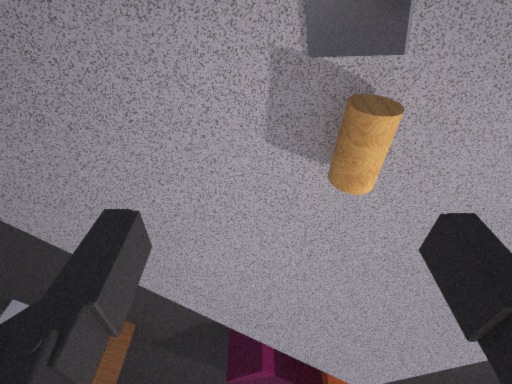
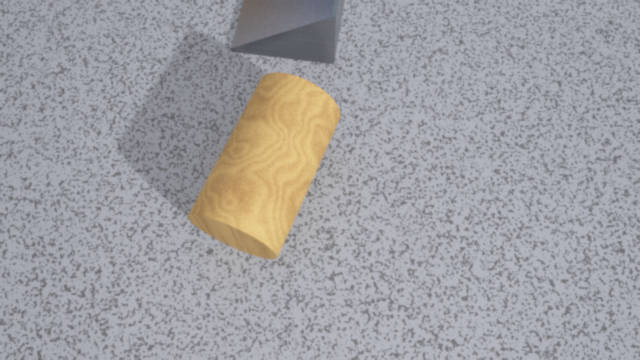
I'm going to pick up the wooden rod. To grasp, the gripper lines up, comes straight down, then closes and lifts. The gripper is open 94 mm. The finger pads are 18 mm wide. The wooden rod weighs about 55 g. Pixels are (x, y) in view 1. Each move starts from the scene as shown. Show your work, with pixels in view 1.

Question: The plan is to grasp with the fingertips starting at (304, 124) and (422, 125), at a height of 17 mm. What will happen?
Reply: Way in: clear.
The fingers overlap it by 24 mm from their tips.
Width at the pads: 40 mm
Once gripped, the pads press on it head-on.
Weight: about 55 g
Center of mass: (361, 145), 17 mm horizontally from the middle of where it's gripped
The pads can hold that.
Answer: It's held firmly, and lifts cleanly.

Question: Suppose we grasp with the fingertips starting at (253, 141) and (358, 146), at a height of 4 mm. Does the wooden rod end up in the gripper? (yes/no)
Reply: Way in: a finger hits the wooden rod at (368, 178).
Answer: no

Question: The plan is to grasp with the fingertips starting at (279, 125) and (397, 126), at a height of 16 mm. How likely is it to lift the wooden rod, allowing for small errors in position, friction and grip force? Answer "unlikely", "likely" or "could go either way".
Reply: Way in: clear.
The fingers overlap it by 25 mm from their tips.
Width at the pads: 41 mm
Once gripped, the pads press on it head-on.
Weight: about 55 g
Center of mass: (361, 145), 16 mm horizontally from the middle of where it's gripped
The pads can hold that.
Answer: likely

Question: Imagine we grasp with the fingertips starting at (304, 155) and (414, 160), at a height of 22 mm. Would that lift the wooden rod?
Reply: Way in: clear.
The fingers overlap it by 19 mm from their tips.
Width at the pads: 40 mm
Once gripped, the pads press on it about 5° from head-on.
Weight: about 55 g
Center of mass: (361, 145), 10 mm horizontally from the middle of where it's gripped
The pads can hold that.
Answer: Yes

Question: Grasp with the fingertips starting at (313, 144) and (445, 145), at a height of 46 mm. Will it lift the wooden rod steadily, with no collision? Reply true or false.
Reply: Way in: clear.
Between the pads: nothing. They close 6 mm short of it.
Answer: false
